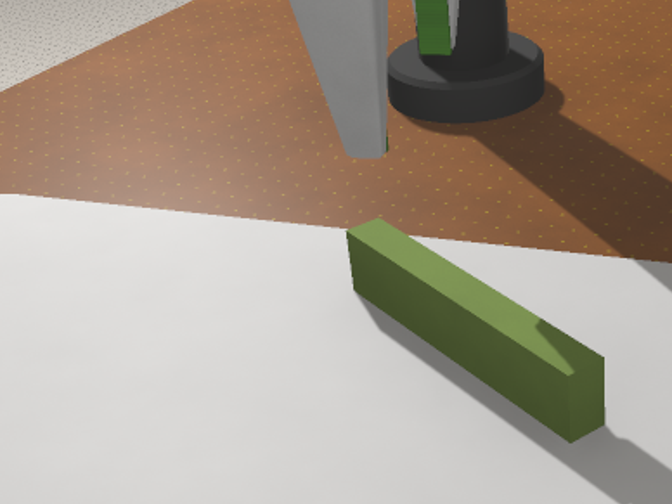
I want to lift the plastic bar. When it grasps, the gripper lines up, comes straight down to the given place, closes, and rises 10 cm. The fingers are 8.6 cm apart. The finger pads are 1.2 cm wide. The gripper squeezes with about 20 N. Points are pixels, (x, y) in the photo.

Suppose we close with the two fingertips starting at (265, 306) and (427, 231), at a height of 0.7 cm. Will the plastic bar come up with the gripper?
No.
